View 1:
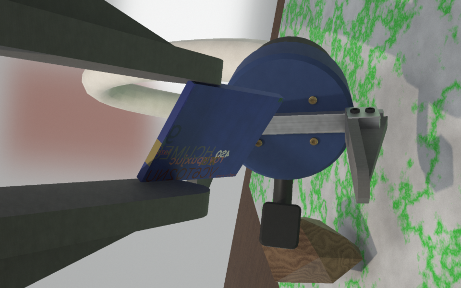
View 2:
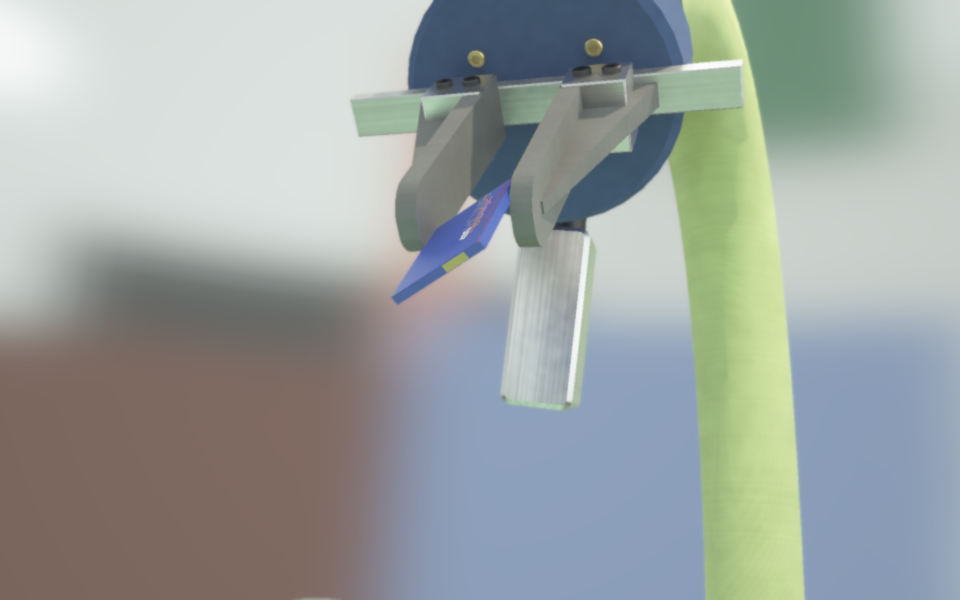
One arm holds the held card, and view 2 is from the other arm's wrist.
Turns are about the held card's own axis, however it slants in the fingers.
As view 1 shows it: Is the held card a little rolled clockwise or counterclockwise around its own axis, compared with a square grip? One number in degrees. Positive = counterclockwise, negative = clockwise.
-30
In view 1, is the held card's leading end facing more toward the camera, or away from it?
Away
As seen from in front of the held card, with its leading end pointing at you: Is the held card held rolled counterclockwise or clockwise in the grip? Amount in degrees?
Counterclockwise, 30°
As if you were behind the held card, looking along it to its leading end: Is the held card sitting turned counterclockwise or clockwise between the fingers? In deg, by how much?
Clockwise, 30°
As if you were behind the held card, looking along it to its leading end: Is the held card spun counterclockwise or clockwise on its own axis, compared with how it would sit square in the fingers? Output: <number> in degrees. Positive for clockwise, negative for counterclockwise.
+30
